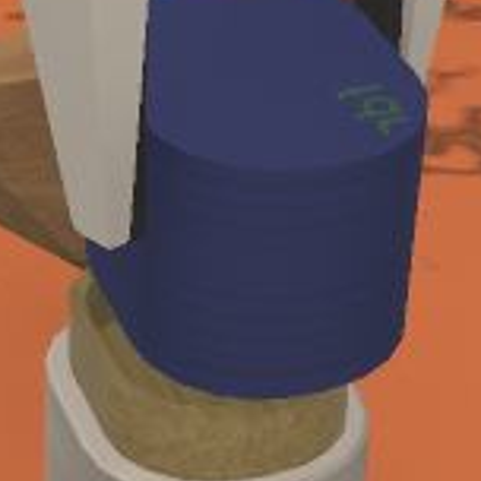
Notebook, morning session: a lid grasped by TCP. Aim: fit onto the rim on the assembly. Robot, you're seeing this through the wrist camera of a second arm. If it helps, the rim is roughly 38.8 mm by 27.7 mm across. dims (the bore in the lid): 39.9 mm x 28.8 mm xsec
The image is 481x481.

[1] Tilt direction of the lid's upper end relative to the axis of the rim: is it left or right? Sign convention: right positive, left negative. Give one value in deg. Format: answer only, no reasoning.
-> 1

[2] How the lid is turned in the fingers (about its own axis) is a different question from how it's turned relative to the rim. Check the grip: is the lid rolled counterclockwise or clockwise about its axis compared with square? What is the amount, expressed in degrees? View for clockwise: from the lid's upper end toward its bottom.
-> 21° clockwise

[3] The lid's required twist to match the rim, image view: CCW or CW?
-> CW

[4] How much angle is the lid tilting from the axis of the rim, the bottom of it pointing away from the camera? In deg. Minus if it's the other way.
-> 5

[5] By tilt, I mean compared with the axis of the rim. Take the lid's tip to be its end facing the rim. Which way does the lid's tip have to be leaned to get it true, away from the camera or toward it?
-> Toward

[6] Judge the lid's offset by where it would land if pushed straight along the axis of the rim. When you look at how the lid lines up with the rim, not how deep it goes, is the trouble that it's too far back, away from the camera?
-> Yes

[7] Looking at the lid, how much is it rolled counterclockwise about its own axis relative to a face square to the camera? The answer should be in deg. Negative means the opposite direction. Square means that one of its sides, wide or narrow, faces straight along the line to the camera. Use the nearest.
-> 23

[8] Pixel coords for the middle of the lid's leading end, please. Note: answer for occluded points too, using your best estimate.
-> (243, 283)

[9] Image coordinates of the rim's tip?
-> (207, 323)

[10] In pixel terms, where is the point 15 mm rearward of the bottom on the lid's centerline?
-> (250, 173)

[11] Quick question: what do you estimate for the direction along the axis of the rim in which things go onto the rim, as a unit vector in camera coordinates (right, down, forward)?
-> [-0.07, 0.92, 0.40]

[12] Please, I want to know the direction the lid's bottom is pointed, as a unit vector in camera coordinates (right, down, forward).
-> [-0.10, 0.87, 0.48]

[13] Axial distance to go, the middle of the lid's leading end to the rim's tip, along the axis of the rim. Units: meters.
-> 0.003 m

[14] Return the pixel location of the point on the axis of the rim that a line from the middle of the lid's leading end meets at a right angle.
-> (207, 298)

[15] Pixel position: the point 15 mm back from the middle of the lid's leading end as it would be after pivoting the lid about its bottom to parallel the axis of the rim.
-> (247, 166)

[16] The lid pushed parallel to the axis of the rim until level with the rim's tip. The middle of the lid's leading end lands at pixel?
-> (242, 307)
